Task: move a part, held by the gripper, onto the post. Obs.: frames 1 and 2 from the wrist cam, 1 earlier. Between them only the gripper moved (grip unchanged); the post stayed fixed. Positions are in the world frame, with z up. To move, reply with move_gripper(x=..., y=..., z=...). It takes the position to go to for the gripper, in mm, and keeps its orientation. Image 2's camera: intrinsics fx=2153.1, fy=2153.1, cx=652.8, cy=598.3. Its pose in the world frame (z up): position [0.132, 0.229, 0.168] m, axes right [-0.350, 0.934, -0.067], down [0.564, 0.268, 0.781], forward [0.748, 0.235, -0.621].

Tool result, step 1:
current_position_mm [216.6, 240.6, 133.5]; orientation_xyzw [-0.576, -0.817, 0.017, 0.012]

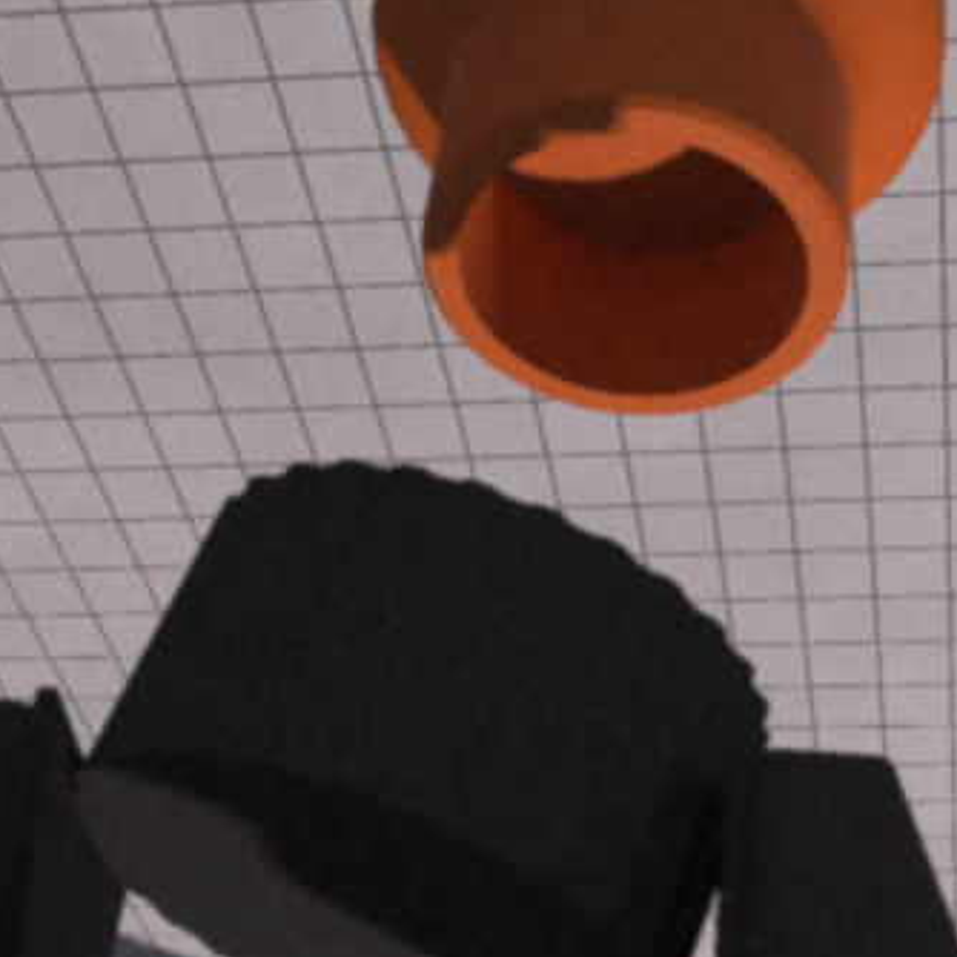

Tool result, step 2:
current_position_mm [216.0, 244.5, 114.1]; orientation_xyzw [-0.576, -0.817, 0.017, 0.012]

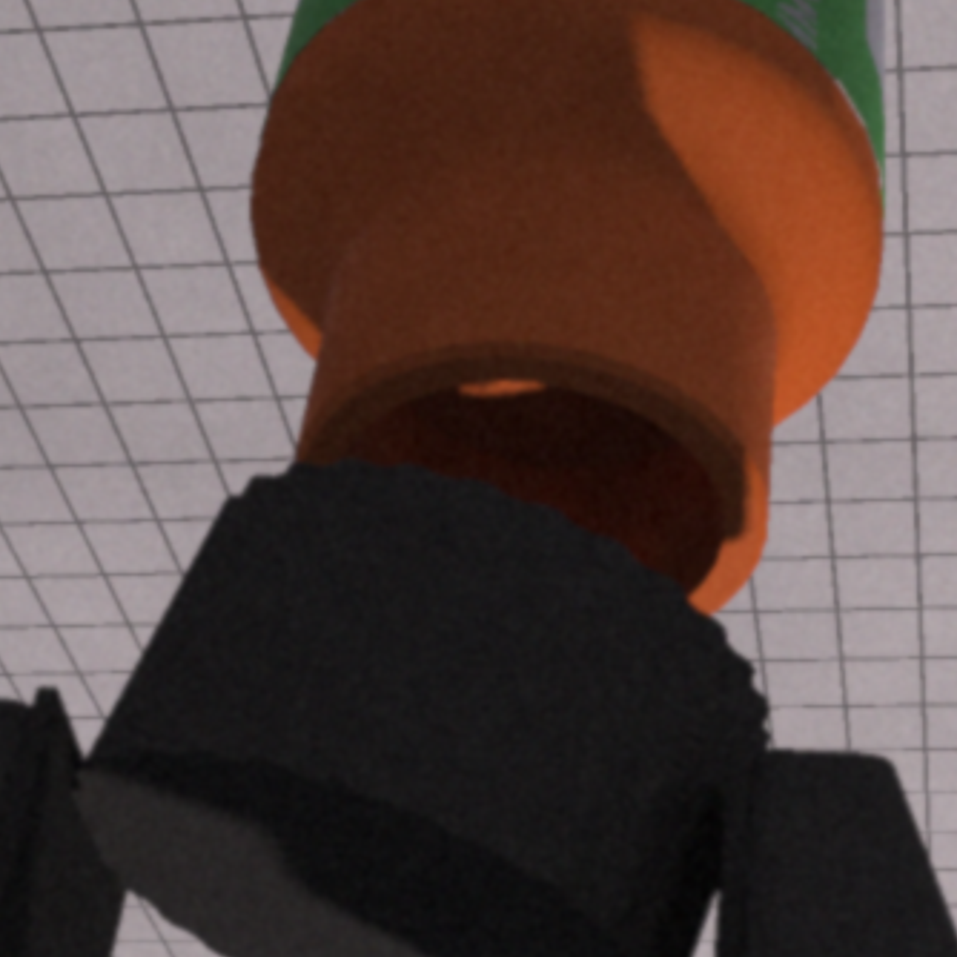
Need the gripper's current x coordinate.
216.0 mm
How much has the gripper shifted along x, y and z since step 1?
[-0.6, 3.9, -19.4]
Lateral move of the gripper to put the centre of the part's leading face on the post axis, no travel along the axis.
move_gripper(x=215.6, y=245.6, z=114.1)
